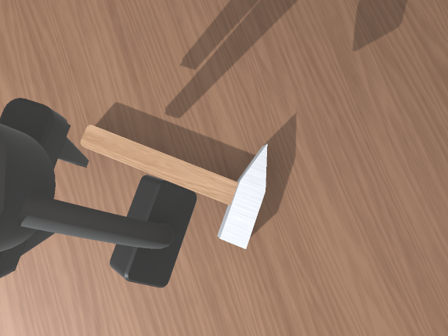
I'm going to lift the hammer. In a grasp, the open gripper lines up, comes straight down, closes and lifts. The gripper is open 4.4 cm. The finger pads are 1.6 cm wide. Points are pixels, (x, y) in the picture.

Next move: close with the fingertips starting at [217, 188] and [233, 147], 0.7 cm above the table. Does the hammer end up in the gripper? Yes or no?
No
